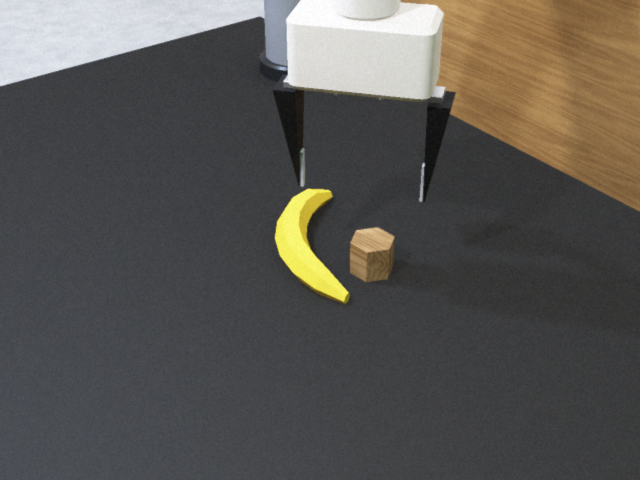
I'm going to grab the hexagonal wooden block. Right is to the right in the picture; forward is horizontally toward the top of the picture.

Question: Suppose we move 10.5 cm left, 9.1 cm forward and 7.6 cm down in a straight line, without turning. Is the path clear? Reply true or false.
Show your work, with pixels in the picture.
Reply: Path of the gripper's tip: [361, 192] to [248, 210]
Height above the table: 8.0 cm to 0.4 cm
After 13.9 cm, a finger hits the banana at [309, 215].
Answer: false
